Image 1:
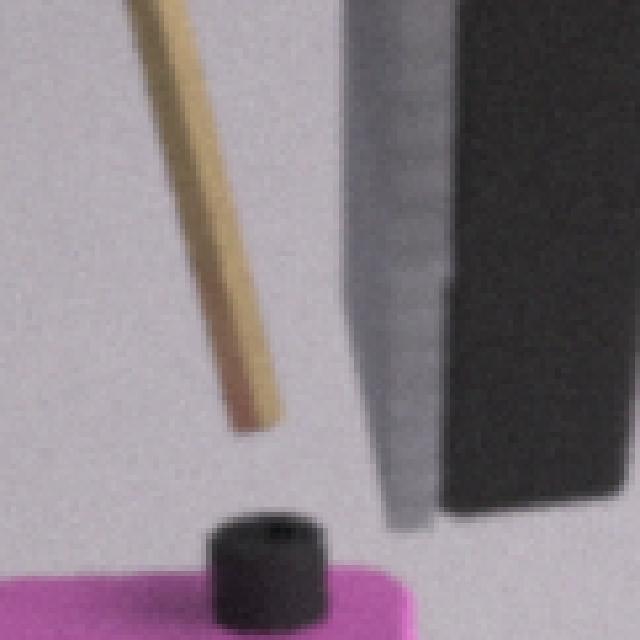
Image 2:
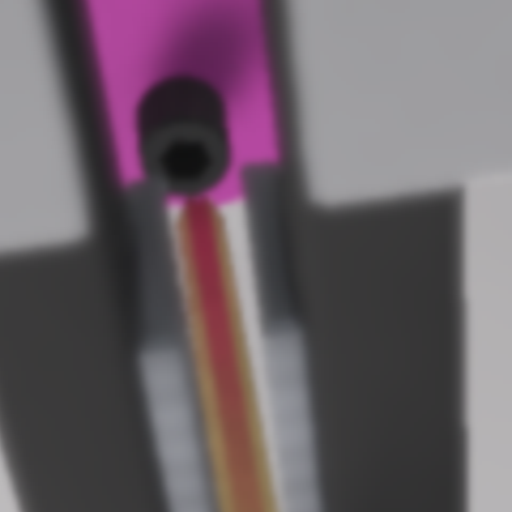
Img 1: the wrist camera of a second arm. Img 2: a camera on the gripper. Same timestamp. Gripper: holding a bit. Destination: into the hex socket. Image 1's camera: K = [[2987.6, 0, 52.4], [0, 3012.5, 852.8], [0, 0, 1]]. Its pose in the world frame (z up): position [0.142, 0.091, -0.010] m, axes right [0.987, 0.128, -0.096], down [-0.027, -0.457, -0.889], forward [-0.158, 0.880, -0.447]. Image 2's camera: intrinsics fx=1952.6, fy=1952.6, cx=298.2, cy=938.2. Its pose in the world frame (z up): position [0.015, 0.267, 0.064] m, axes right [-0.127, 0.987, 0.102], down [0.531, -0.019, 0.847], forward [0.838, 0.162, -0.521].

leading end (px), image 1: [258, 424]
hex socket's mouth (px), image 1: [265, 531]
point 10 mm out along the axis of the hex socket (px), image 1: [255, 393]
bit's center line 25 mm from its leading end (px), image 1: [171, 66]
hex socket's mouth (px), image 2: [185, 160]
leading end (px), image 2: [199, 216]
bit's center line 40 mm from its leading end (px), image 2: [245, 494]
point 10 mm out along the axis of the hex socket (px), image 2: [194, 235]
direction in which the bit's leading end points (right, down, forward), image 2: [-0.12, -0.75, 0.65]
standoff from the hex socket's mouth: 7.6 mm
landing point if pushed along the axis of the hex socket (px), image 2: [192, 160]
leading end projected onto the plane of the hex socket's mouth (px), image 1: [265, 528]

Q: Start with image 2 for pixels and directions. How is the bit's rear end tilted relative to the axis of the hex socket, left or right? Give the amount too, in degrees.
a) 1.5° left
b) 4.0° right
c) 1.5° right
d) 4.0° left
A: c

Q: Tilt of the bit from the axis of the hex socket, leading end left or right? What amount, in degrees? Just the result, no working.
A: left, 1.5°

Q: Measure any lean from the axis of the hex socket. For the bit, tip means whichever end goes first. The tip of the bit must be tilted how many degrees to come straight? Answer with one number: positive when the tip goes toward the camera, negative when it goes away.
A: +9.3°

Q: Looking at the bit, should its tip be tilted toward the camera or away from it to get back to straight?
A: toward
